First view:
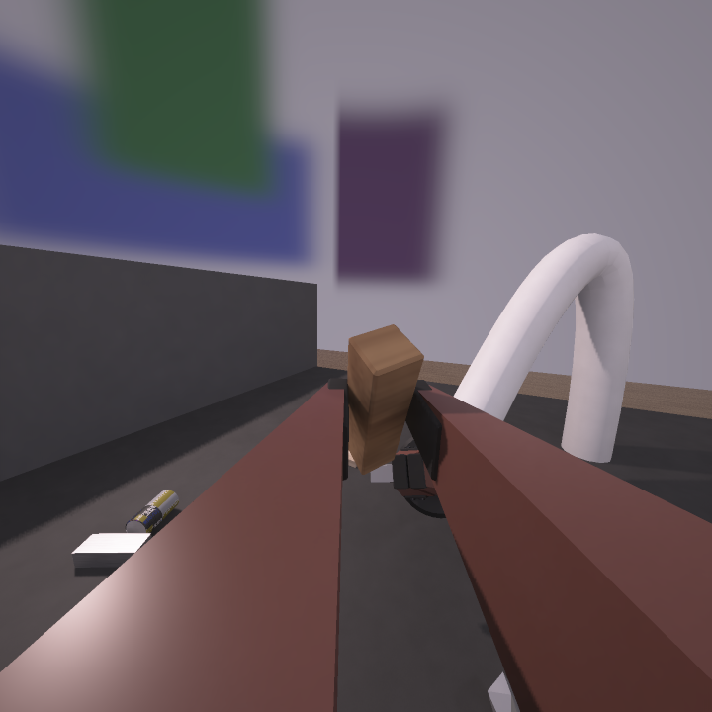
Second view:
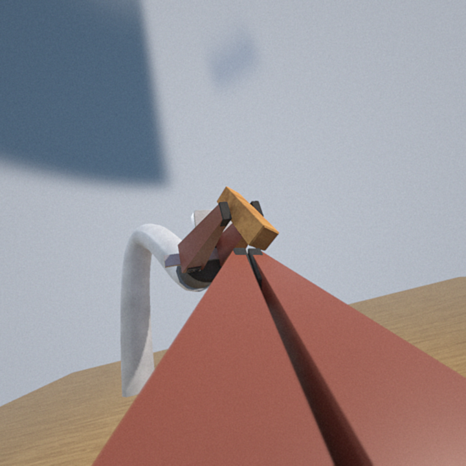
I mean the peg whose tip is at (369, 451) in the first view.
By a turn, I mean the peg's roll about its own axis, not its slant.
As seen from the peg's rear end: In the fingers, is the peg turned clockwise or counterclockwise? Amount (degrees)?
counterclockwise, 27°
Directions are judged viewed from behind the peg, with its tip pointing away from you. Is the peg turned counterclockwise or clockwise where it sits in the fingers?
counterclockwise
